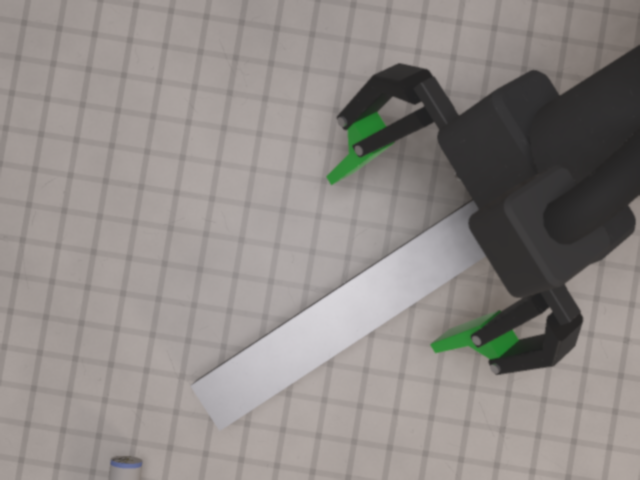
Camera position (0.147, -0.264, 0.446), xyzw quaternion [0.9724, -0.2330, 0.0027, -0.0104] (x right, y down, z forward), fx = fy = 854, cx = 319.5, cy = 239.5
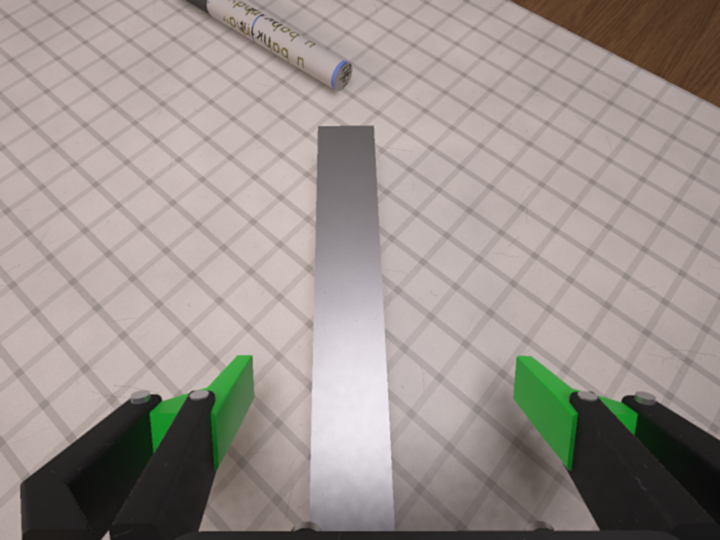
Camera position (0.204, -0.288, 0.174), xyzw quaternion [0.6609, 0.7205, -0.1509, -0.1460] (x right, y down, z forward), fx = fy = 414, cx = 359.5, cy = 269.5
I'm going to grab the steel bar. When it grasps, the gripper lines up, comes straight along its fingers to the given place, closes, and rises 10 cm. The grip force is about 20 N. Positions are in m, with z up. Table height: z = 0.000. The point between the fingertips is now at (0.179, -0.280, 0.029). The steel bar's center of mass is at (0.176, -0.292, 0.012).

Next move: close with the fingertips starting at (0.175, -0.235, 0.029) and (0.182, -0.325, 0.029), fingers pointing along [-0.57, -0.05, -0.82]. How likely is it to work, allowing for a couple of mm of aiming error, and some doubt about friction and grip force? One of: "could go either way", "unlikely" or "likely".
could go either way
